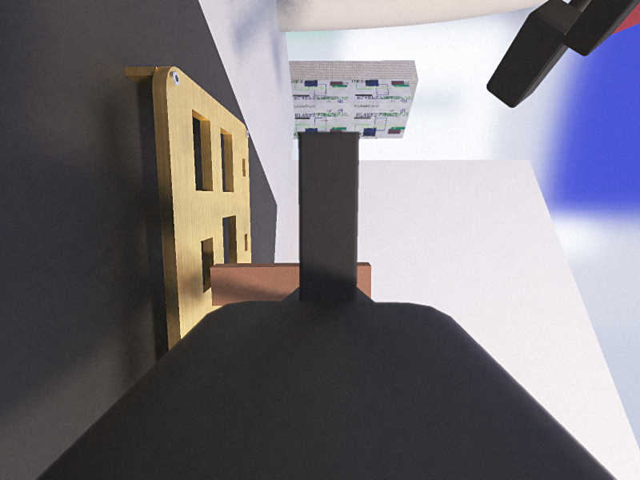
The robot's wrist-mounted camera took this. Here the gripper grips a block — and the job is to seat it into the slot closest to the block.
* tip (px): (214, 284)
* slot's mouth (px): (208, 264)
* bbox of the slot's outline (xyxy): [200, 237, 214, 293]
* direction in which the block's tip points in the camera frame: [-1.00, 0.01, -0.01]
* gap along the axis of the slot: 3.6 mm
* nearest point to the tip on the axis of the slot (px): (215, 264)
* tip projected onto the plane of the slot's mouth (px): (206, 284)

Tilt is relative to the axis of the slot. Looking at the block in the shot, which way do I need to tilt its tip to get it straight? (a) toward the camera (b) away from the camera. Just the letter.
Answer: b

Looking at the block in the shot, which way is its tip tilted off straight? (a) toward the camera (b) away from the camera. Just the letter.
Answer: a

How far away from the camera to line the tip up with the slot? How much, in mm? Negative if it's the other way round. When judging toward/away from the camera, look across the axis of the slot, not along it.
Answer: 0.9

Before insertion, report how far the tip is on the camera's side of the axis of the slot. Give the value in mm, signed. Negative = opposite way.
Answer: 0.9

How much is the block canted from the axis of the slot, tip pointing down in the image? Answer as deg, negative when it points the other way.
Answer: 1
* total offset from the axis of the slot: 9.7 mm
